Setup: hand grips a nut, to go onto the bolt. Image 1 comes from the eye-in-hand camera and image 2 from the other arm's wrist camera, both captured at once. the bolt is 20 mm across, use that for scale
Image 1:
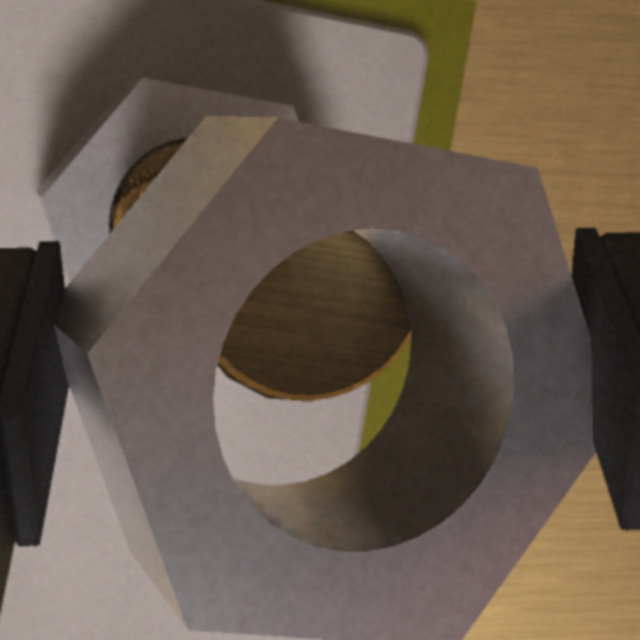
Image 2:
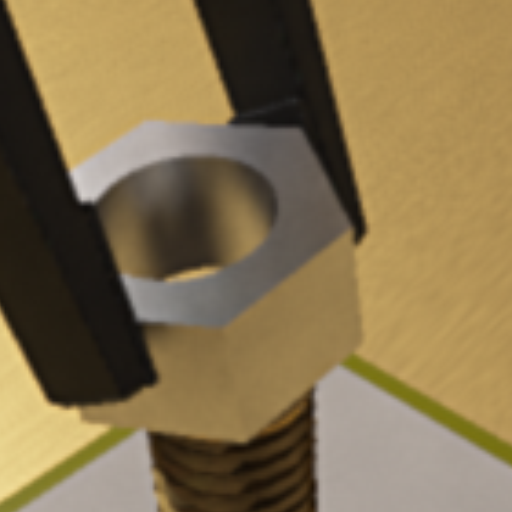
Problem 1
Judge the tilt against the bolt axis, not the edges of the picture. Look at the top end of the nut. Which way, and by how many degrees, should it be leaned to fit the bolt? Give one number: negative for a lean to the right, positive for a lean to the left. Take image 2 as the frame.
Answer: -5°

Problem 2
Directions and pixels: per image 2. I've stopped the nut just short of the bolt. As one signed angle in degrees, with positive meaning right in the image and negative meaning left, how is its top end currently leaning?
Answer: -5°

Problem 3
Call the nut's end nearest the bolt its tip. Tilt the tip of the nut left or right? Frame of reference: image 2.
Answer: Left

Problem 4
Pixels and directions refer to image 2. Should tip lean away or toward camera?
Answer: toward

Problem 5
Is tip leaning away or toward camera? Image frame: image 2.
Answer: away

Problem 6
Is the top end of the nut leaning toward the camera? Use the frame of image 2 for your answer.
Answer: Yes

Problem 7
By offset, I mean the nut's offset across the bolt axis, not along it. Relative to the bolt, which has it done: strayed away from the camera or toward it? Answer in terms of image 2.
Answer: away

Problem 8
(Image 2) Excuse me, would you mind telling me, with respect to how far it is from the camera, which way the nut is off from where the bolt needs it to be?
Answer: Too far from the camera

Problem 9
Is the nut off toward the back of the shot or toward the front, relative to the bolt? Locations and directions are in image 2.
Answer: Toward the back

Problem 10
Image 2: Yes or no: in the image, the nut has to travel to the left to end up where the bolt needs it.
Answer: No

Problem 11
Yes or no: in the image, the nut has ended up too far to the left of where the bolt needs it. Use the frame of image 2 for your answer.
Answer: Yes
